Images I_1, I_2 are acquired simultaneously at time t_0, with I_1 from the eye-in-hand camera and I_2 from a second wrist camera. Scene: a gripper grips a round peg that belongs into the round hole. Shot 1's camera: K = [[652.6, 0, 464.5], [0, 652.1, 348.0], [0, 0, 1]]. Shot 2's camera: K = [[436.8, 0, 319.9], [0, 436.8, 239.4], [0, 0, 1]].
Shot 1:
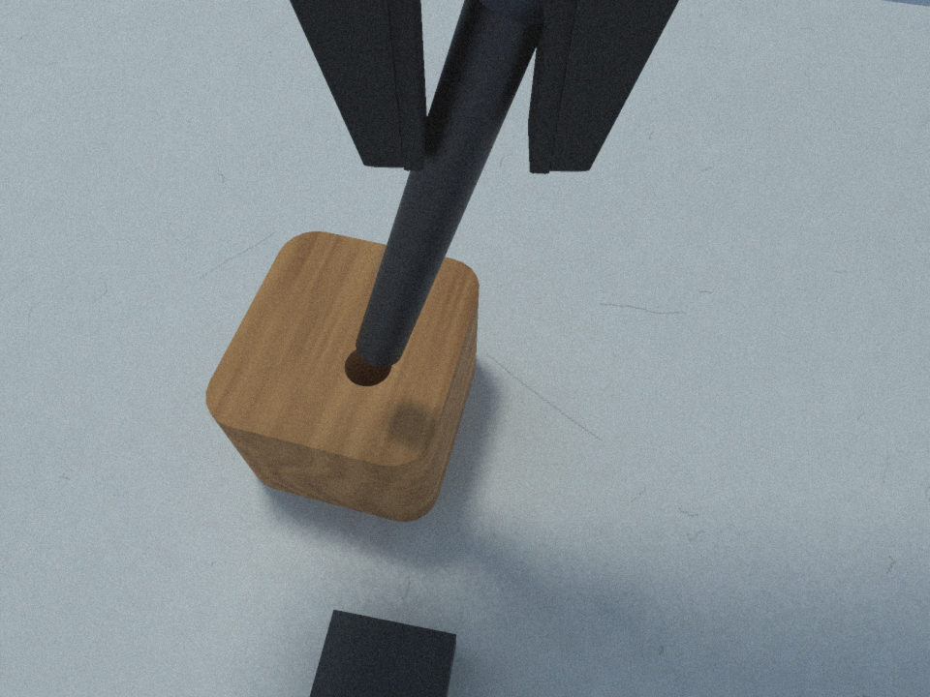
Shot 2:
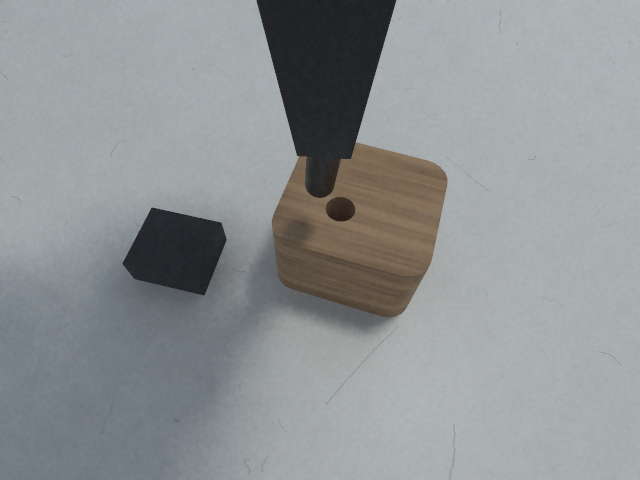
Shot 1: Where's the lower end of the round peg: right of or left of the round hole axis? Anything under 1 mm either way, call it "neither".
right

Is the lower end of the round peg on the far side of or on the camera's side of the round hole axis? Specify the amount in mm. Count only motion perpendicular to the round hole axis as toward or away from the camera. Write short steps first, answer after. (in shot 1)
Shot 1: bottom at [379, 346], round hole at [368, 365]
Shot 2: bottom at [319, 183], round hole at [340, 209]
Let g be the gap along the axis, d the offset away from shot 1's camera, and s the offset to the right in shot 1
s ≈ 2.6 mm
In shot 1 it looks 2.6 mm out along the axis: 0.52 g + 0.86 d - 0.02 s = 2.6
In shot 2 it looks -6.3 mm across the axis (right is positive): 0.94 d + 0.33 s = -6.3
Solving: g = 17.7 mm, d = -7.6 mm
Answer: camera's side, 7.6 mm

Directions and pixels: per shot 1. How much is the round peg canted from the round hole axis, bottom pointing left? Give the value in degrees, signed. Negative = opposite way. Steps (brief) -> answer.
Bottom at [379, 346]
50 mm back along its center line: [476, 87]
If it were straight, that would be at [327, 79]
The difference has a component of 145.9 px right
At about 9.84 px/mm, that's 145.9 / 9.84 = 14.8 mm
Its top leans asin(14.8 / 50) = 17° that way, so its bottom points left
Answer: 17

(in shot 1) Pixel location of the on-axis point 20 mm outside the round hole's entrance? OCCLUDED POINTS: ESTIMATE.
[354, 305]

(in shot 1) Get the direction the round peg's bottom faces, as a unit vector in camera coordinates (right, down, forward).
[-0.30, 0.53, 0.79]

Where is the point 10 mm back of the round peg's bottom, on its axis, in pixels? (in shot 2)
[321, 169]

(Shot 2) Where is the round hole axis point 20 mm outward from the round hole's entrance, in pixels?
[345, 166]

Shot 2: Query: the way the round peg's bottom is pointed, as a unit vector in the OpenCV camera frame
[-0.06, 0.22, 0.97]

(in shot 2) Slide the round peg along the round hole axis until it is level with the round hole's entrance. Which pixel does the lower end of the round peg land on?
[317, 220]

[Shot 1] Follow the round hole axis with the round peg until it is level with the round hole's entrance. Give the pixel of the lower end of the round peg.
[389, 396]
